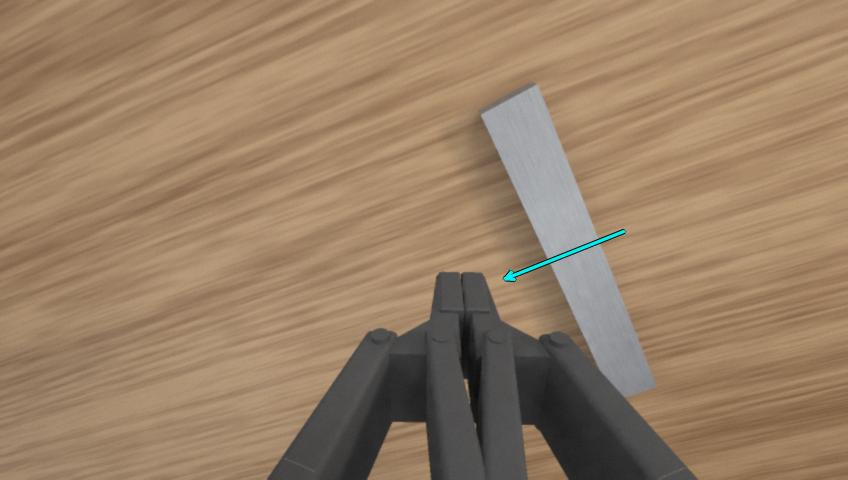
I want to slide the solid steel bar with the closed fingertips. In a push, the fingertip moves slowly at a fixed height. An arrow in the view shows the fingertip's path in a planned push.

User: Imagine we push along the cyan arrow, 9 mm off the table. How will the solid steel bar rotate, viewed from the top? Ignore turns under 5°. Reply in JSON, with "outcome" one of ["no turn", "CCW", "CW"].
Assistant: {"outcome": "CCW"}
